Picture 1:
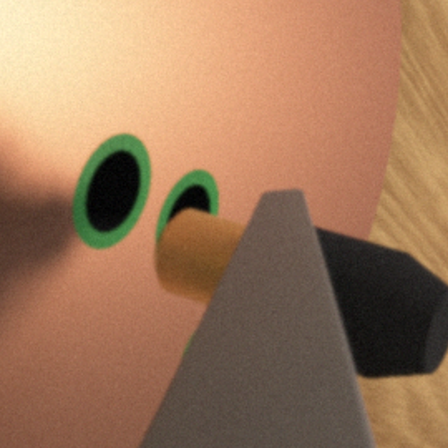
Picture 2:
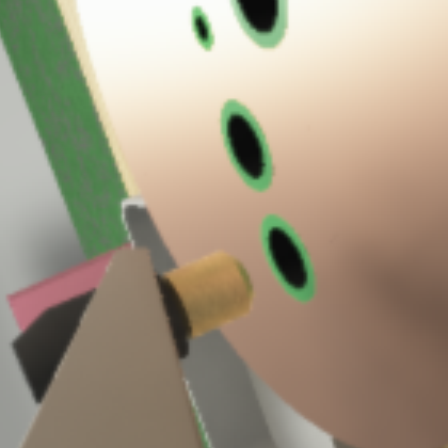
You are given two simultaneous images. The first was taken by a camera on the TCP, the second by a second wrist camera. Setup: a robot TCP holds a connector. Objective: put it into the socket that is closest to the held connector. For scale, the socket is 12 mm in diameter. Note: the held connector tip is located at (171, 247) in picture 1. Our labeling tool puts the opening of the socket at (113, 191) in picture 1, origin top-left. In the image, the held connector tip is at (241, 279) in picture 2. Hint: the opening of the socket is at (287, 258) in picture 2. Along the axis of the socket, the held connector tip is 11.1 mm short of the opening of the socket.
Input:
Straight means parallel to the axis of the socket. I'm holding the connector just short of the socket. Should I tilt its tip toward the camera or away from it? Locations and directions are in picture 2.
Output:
Away from the camera.
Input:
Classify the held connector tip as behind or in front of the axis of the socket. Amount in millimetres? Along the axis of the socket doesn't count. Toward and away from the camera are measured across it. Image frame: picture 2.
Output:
4.7 mm in front
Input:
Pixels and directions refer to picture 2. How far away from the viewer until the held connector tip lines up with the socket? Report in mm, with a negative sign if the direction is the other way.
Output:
4.7
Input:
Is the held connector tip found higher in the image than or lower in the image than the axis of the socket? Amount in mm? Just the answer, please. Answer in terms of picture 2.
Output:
0.1 mm higher
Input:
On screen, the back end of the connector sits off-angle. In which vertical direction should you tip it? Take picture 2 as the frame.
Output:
Down
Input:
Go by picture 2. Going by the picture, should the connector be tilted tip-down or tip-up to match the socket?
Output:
tip-up
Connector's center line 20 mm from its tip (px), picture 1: (301, 288)
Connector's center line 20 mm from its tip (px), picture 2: (133, 326)
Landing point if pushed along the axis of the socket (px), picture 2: (297, 253)
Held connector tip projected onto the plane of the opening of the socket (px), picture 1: (106, 224)
